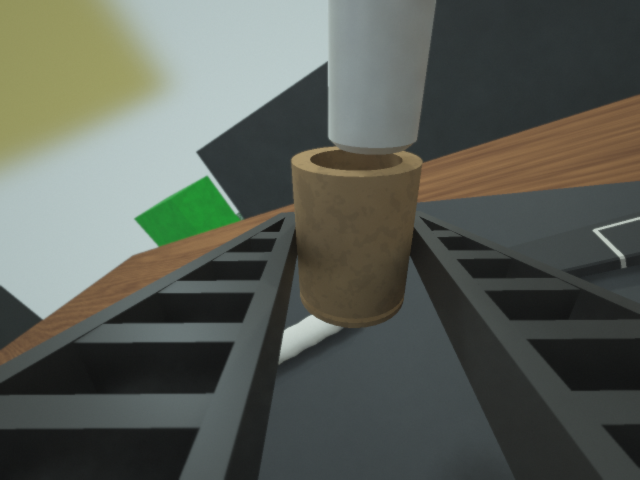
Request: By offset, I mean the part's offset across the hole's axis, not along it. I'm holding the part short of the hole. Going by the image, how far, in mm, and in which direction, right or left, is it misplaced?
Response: 2.9 mm, right
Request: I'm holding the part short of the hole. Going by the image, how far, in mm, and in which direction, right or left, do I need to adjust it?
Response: 2.9 mm, left
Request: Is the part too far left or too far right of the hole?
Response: right
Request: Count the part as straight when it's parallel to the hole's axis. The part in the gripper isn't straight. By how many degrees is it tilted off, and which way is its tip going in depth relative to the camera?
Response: 3°, tip away from the camera
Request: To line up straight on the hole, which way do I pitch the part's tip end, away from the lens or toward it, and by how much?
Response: Toward the lens, 3°
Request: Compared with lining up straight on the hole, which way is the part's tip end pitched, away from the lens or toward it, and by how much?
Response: Away from the lens, 3°
